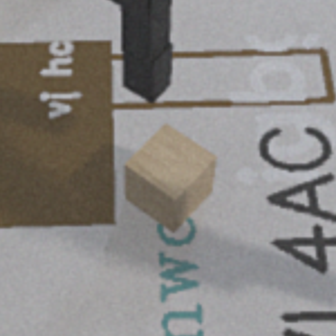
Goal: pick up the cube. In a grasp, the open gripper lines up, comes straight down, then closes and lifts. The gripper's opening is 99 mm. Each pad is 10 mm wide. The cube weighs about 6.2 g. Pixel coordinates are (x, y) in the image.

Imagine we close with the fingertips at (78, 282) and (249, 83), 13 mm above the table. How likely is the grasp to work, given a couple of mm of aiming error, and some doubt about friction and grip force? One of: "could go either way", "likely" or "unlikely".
likely
